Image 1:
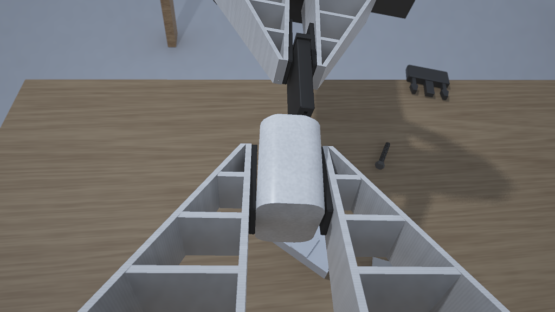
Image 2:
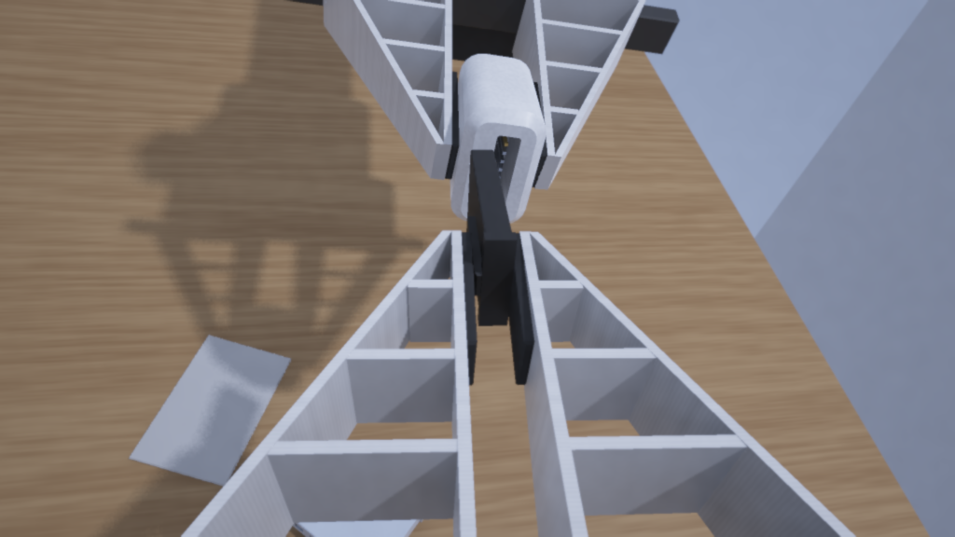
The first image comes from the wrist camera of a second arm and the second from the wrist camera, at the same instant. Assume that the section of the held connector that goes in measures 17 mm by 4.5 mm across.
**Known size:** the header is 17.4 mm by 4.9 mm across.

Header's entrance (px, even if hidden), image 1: (285, 137)
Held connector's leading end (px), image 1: (300, 123)
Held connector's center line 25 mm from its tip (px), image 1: (297, 63)
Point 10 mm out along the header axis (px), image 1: (285, 111)
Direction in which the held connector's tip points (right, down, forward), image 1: [0.01, 0.87, -0.49]
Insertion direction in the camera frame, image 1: [-0.01, 0.85, -0.52]
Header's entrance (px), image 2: (501, 173)
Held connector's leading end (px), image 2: (479, 187)
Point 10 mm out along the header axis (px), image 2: (505, 202)
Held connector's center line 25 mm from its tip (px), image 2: (493, 267)
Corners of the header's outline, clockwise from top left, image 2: (497, 135), (521, 138), (504, 208), (481, 206)
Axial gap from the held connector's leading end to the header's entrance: 5.6 mm
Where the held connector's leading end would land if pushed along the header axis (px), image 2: (478, 171)
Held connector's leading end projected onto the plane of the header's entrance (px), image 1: (301, 138)
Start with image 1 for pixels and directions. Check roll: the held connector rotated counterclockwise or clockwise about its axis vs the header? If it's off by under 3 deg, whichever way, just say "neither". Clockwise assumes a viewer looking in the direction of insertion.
Counterclockwise
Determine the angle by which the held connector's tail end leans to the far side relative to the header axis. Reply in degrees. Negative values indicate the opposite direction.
-2
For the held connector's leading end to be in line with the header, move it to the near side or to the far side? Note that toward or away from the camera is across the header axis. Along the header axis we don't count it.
Near side
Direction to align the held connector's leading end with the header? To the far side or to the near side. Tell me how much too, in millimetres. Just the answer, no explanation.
Near side, 0.6 mm
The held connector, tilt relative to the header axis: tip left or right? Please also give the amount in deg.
Right, 1 deg
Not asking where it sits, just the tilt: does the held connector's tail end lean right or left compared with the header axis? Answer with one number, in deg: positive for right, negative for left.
-1
